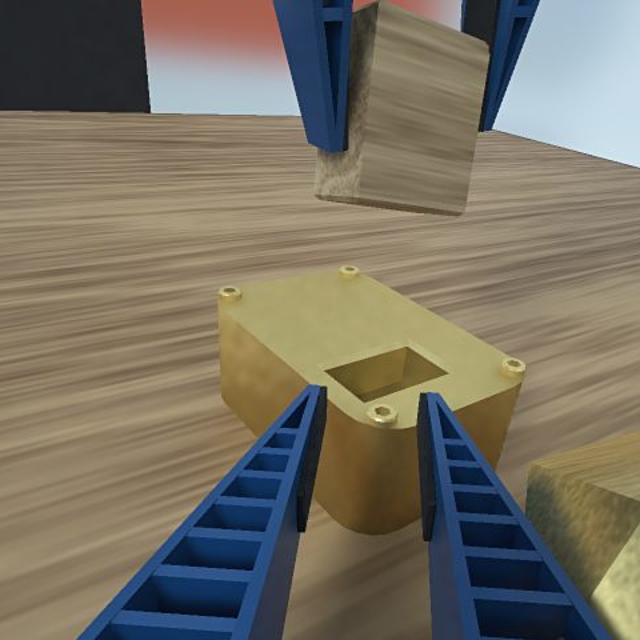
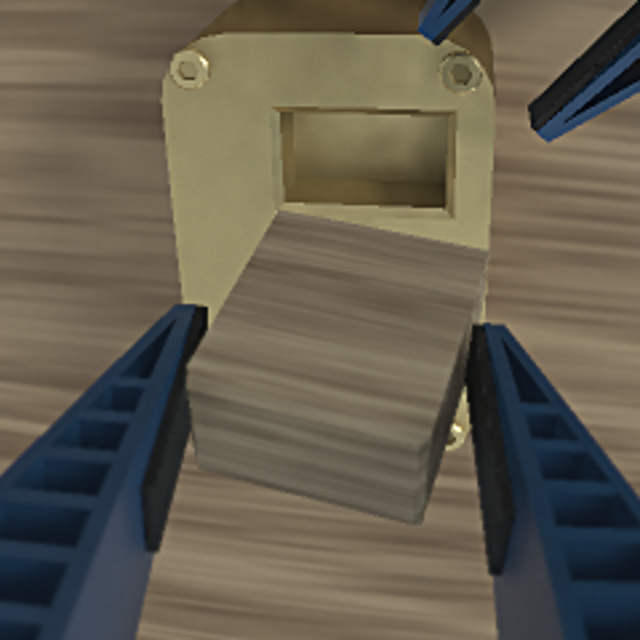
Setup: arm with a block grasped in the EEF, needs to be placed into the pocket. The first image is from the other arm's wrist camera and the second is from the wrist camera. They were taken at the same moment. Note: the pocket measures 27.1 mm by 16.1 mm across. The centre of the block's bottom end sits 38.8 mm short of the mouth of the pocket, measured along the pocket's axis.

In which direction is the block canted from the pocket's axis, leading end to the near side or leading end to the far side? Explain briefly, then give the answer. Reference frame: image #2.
Leading end at (382, 272)
30 mm back along its center line: (304, 451)
If it were straight, that would be at (353, 413)
The difference has a component of 56.2 px to the far side
At about 7.69 px/mm, that's 56.2 / 7.69 = 7.3 mm
Its tail end leans asin(7.3 / 30) = 14° that way, so its leading end points to the near side
Answer: near side
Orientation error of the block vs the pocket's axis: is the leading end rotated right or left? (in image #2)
right
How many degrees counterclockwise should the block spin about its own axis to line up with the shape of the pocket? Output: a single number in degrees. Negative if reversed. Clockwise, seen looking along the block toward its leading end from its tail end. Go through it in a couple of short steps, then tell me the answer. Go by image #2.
Across its leading end, its midline runs from (290, 254) to (478, 292)
Matched to the pocket, that would run from (290, 259) to (478, 287)
So it's rolled about 4° clockwise
Answer: 4
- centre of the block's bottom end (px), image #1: (389, 208)
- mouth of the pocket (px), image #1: (388, 367)
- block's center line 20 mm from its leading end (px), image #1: (403, 96)
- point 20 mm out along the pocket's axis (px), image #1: (400, 290)
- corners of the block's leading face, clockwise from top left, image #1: (319, 199), (359, 202), (458, 216), (414, 212)
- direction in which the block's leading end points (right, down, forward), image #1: [-0.11, 0.95, 0.30]
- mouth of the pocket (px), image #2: (362, 163)
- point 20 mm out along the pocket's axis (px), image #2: (347, 214)
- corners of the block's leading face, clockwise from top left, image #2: (288, 212), (483, 250), (473, 332), (291, 293)
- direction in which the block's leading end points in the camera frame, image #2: [0.32, -0.67, 0.68]
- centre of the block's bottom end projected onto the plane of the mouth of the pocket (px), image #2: (405, 160)
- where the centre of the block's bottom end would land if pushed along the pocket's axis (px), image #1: (368, 375)
